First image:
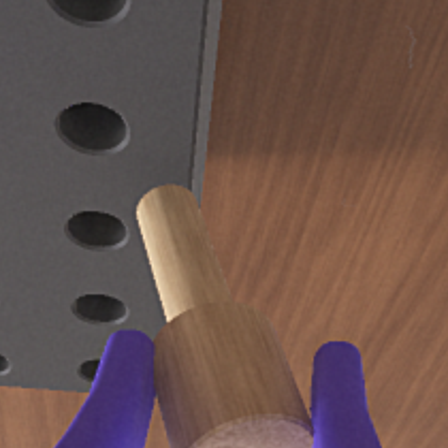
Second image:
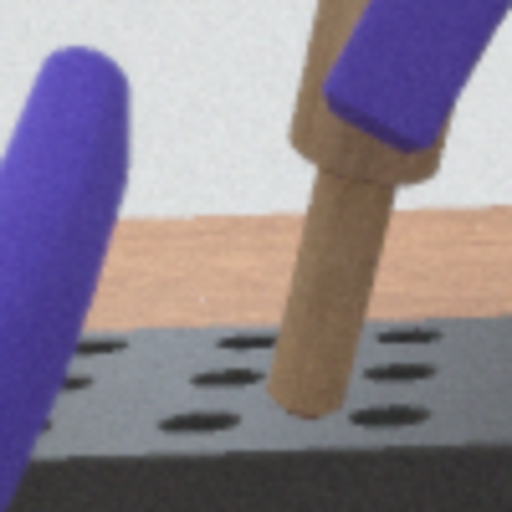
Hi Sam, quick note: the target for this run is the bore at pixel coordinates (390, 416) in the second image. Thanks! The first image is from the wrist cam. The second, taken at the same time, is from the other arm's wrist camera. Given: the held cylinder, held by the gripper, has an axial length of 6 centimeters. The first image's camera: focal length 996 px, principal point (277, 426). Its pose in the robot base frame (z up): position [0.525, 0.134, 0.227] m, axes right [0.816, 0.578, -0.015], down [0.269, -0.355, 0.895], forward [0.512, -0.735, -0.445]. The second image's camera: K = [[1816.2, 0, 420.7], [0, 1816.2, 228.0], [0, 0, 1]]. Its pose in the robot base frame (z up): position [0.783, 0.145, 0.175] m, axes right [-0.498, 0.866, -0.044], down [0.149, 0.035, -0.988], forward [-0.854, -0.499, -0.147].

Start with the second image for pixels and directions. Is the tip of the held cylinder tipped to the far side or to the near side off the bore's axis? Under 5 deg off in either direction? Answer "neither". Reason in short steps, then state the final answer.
If it were straight, the held cylinder would be seen about 76° from end-on
It's seen about 61° from end-on
Its rear end leans 76 - 61 = 15° to the near side, so its tip points to the far side
Final answer: Far side
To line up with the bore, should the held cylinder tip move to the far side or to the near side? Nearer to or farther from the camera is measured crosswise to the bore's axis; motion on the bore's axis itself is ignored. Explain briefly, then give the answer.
The second image: tip at (302, 405), bore at (390, 416)
The first image: tip at (165, 204), bore at (92, 130)
Let g be the gap along the axis, d the offset away from the second image's camera, and s the offset to the right in the second image
s ≈ -12.0 mm
In the second image it looks 2.0 mm out along the axis: 0.97 g + 0.25 d + 0.01 s = 2.0
In the first image it looks 13.7 mm across the axis (right is positive): -0.98 d - 0.21 s = 13.7
Solving: g = 5.1 mm, d = -11.4 mm
Final answer: Far side
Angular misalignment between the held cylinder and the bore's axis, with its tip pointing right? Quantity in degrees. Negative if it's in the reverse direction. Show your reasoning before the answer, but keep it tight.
Tip at (302, 405)
30 mm back along its center line: (350, 204)
If it were straight, that would be at (290, 183)
The difference has a component of 60.0 px right
At about 7.74 px/mm, that's 60.0 / 7.74 = 7.8 mm
Its rear end leans asin(7.8 / 30) = 15° that way, so its tip points left
Final answer: -15
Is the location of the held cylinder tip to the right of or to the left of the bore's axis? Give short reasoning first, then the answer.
Tip at (302, 405), bore at (390, 416)
Gap along the axis ≈ 5.1 mm
Pushed straight in, it lands at (304, 442)
Its miss has a component of 87.2 px left
Scale that way ≈ 7.28 px/mm
Offset = 87.2 / 7.28 = 12.0 mm
Final answer: Left
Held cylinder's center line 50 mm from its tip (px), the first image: (233, 413)
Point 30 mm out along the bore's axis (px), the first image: (73, 282)
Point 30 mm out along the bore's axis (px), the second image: (380, 205)
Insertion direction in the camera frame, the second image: [0.04, 0.99, 0.15]
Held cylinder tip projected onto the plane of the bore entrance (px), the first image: (167, 181)
